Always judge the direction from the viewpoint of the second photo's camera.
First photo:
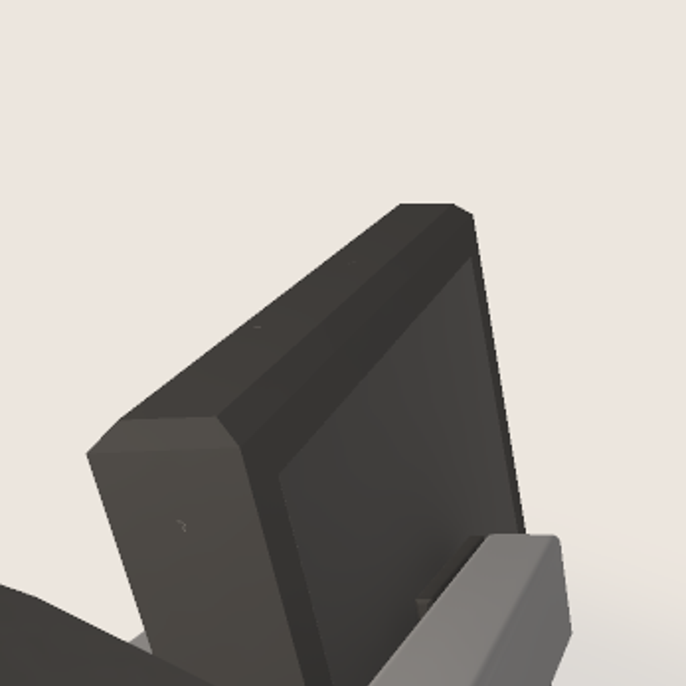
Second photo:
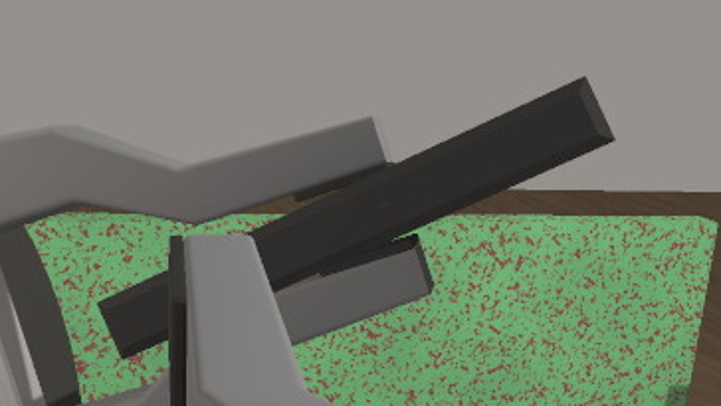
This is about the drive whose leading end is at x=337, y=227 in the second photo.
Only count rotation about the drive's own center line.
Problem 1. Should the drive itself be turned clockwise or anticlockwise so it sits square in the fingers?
Clockwise
